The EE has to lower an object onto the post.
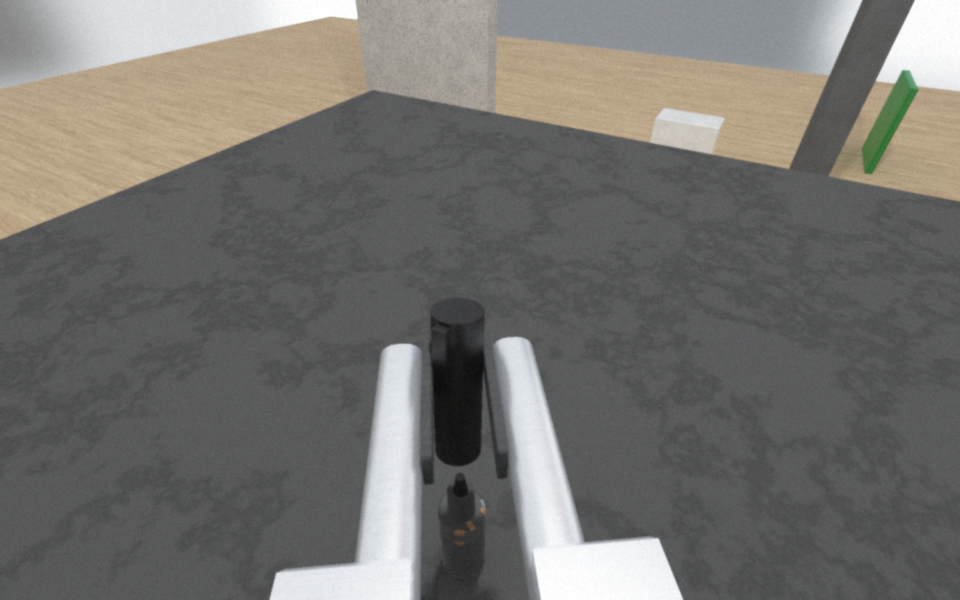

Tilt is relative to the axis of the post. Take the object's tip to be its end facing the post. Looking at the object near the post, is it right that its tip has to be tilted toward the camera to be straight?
No
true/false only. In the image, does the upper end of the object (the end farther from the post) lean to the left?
false
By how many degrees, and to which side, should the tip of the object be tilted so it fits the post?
2° to the right
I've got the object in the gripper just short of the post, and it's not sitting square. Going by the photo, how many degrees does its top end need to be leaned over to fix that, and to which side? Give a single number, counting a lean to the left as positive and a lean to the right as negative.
2°
